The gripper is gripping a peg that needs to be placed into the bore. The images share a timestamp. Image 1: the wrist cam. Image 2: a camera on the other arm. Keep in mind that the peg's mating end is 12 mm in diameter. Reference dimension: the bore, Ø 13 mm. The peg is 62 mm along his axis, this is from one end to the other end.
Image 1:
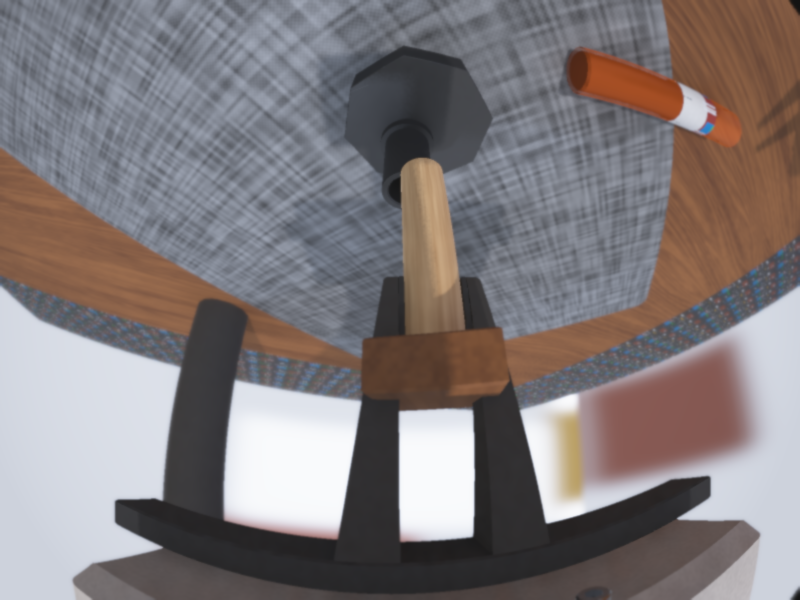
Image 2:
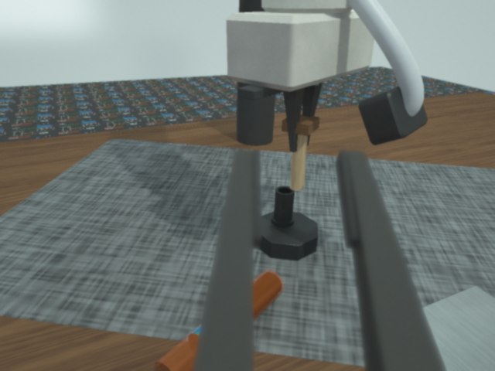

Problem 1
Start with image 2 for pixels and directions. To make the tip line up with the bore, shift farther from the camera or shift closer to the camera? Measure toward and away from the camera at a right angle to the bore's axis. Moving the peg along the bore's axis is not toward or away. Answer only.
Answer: farther
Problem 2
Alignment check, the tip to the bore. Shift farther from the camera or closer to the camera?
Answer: farther
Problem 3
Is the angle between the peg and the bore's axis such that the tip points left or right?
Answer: right
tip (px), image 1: (421, 174)
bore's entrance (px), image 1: (407, 191)
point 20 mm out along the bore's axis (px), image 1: (407, 235)
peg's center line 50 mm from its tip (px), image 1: (435, 341)
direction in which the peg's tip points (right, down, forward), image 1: [0.00, -0.88, 0.47]
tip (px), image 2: (297, 187)
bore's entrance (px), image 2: (285, 190)
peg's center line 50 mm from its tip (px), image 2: (300, 132)
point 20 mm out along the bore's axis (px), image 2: (286, 170)
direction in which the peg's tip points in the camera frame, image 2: [0.00, 0.90, 0.44]
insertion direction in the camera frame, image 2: [-0.03, 0.90, 0.43]
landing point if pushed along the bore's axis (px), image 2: (296, 196)
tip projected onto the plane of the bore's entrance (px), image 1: (420, 157)
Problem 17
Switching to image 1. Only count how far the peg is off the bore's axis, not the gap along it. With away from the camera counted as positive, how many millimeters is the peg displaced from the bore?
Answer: -14.4 mm
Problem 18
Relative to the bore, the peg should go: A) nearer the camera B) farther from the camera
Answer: B
